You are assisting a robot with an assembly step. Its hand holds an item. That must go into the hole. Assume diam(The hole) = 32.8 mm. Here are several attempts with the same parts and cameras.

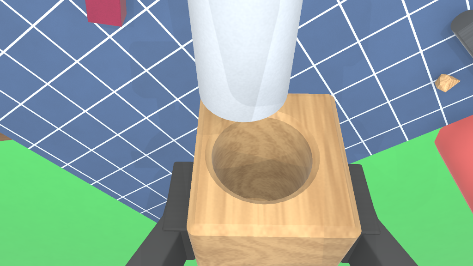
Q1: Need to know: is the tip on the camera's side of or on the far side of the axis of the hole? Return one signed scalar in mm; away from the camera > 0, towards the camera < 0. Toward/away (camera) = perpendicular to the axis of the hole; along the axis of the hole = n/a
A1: 21.2
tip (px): (243, 87)
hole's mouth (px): (262, 151)
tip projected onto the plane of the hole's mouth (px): (243, 101)

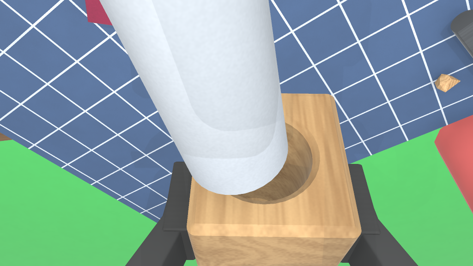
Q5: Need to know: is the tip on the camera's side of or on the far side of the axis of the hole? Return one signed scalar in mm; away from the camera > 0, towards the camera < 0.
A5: -4.7
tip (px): (236, 150)
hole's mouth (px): (262, 151)
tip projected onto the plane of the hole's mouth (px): (236, 162)
